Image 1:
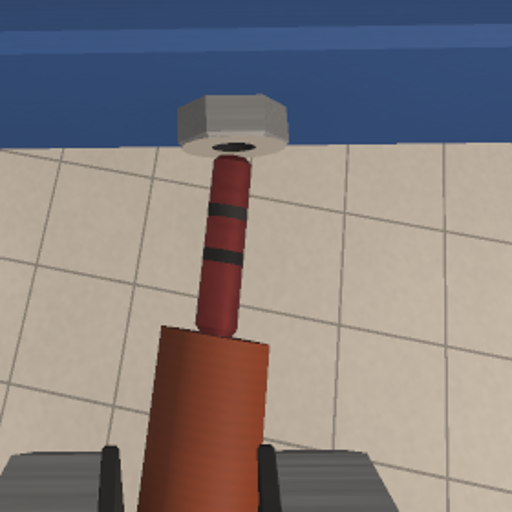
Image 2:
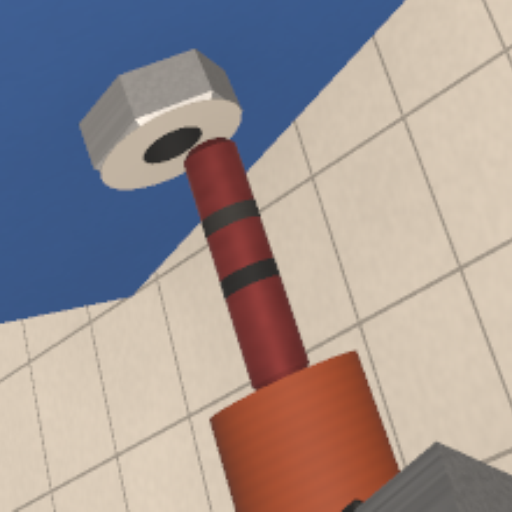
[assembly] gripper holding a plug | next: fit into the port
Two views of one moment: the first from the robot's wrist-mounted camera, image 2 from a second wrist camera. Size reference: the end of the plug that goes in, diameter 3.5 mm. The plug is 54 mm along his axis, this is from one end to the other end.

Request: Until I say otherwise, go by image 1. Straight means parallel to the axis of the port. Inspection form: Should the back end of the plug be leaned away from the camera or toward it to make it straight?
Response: The back end should be leaned 1.8° toward the camera.

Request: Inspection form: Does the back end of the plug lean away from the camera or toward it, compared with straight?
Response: The back end leans 1.8° away from the camera.

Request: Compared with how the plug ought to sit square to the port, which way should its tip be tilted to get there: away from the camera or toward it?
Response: Away from the camera

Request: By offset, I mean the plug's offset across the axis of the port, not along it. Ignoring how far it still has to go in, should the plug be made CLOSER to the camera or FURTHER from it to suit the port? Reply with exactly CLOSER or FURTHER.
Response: CLOSER

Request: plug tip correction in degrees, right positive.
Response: -9.2

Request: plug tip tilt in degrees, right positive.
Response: 9.2
